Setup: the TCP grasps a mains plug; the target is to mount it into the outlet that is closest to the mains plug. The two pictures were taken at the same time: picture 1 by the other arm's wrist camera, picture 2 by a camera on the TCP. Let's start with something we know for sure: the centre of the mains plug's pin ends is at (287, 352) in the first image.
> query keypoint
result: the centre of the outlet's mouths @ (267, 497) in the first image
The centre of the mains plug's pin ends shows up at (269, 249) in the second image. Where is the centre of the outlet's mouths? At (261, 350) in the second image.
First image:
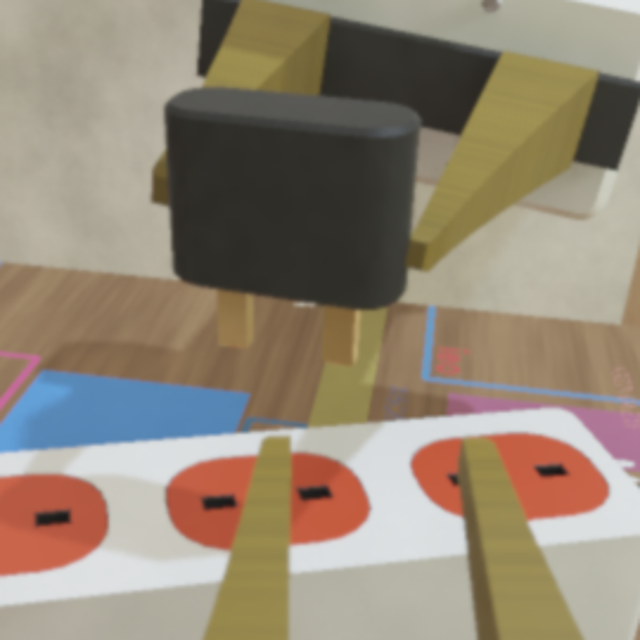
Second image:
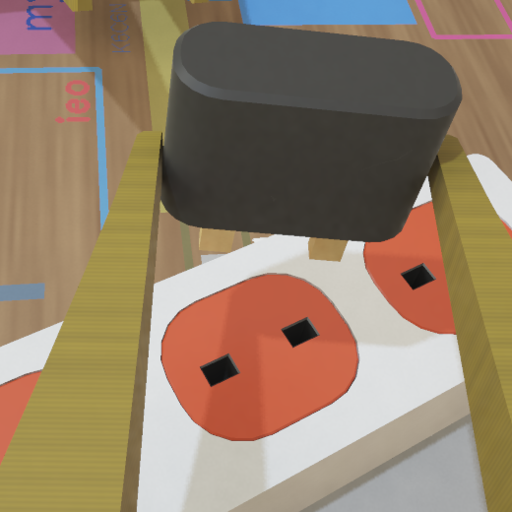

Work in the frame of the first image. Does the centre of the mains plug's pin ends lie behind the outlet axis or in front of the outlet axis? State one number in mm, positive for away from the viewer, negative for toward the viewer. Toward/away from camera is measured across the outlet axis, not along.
-3.0

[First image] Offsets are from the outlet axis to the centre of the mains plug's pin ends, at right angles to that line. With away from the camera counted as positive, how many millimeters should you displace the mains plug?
3.0 mm

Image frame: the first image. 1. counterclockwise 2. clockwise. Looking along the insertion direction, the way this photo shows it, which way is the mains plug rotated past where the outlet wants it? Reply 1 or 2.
2

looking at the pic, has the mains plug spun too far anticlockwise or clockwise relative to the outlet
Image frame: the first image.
clockwise

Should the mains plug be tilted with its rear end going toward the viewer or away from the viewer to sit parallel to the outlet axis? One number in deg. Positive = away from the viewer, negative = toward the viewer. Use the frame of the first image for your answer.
2

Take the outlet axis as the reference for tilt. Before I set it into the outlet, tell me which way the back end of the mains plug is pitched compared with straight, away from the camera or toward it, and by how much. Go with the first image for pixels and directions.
Toward the camera by 2°

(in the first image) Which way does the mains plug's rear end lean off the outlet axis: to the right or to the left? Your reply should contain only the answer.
left

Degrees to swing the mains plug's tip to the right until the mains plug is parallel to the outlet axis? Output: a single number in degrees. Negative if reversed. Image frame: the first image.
-2

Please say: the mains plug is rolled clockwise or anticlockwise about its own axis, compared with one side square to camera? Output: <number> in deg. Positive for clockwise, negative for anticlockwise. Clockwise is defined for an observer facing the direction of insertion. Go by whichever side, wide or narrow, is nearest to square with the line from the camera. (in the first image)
17
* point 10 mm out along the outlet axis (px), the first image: (268, 460)
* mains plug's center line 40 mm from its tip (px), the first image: (289, 156)
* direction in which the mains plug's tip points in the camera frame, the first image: [-0.01, 0.83, 0.56]
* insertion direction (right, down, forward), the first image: [-0.04, 0.84, 0.54]
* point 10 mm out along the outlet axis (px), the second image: (267, 329)
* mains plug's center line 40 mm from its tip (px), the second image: (308, 104)
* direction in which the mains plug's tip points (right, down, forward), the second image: [-0.12, 0.69, 0.72]
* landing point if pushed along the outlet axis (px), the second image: (245, 341)
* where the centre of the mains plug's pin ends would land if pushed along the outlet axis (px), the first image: (280, 505)

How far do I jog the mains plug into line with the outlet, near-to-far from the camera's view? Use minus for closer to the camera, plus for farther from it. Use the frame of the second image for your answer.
-1.1 mm

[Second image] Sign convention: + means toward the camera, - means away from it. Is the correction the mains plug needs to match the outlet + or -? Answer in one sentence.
The correction is +.
